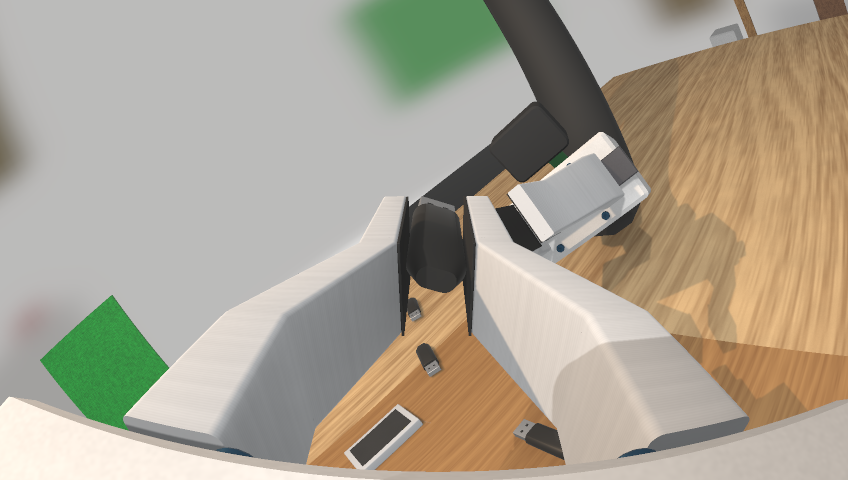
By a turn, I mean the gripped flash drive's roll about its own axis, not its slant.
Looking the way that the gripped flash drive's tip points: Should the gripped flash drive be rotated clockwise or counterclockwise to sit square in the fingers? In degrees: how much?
18° counterclockwise

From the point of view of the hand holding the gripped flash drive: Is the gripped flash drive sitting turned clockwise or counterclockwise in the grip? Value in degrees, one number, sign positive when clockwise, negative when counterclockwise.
18

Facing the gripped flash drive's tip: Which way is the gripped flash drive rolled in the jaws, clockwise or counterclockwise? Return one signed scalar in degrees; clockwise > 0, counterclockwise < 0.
-18

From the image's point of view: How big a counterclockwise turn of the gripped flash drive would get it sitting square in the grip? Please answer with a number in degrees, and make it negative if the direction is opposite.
18
